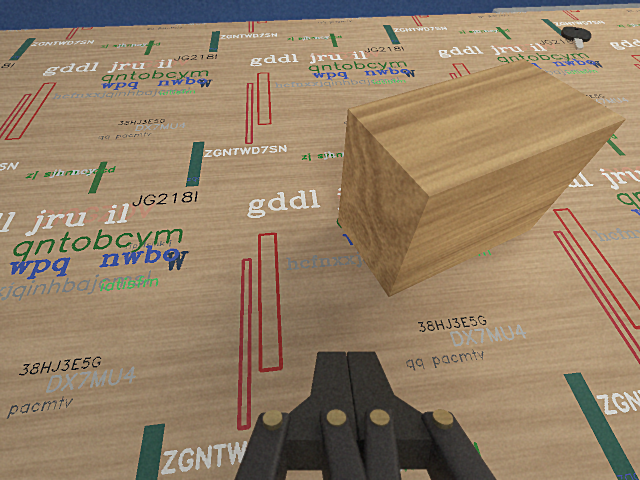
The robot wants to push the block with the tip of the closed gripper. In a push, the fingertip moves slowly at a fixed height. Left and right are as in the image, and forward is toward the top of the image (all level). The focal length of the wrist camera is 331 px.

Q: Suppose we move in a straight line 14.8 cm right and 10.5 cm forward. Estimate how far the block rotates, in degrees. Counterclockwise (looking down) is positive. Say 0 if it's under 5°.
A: 0

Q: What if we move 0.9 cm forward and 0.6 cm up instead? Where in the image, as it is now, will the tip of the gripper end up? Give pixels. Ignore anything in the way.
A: (346, 331)

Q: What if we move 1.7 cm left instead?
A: (294, 363)

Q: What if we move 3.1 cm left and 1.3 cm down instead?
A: (258, 373)
